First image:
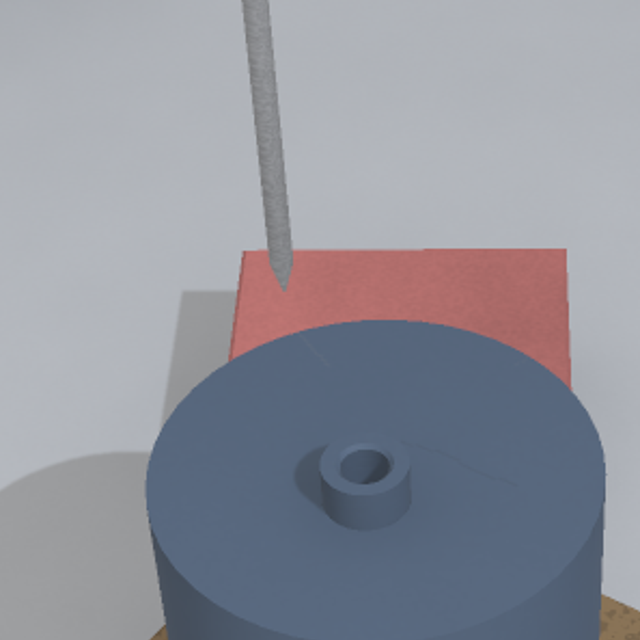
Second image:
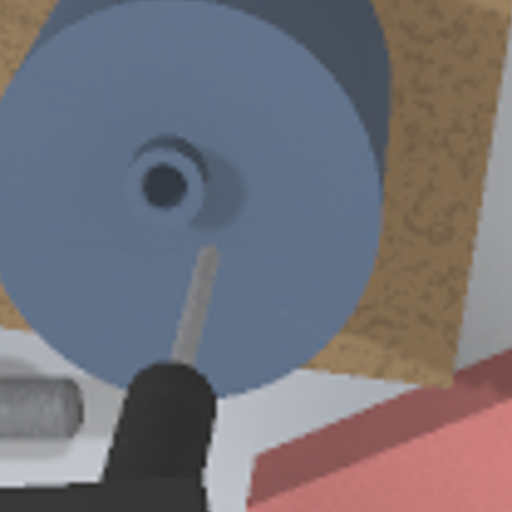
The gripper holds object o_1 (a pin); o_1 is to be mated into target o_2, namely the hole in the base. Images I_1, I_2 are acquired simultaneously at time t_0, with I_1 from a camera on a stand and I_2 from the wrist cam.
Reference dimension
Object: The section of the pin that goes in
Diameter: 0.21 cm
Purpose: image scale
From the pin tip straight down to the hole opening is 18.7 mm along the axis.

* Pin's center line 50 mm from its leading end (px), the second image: [158, 454]
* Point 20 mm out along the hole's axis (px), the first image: [353, 295]
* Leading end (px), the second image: [211, 245]
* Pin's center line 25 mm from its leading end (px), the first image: [259, 46]
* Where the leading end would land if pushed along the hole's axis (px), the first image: [298, 445]
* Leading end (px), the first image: [284, 290]
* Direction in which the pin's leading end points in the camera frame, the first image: [0.03, 0.73, 0.69]
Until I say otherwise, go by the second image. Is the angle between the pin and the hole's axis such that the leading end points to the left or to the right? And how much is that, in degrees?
0 degrees
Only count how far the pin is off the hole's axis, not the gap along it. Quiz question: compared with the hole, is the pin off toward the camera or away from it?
Toward it
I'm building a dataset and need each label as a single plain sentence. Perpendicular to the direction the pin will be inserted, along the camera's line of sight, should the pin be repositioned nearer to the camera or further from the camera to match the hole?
It should be repositioned further from the camera.
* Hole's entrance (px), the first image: [364, 463]
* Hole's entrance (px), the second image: [164, 188]
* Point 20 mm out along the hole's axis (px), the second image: [142, 253]
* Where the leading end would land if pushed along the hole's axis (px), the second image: [227, 185]
